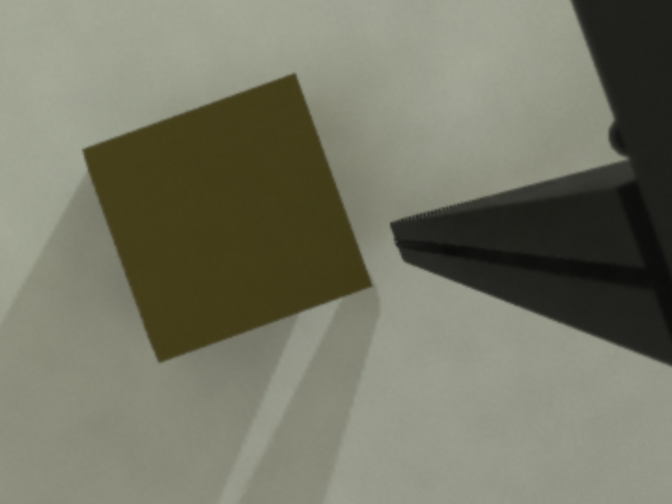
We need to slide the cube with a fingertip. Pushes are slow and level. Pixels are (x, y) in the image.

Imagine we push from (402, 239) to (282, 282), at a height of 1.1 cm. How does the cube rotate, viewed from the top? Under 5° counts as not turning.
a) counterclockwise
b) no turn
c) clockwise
c

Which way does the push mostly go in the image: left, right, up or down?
left
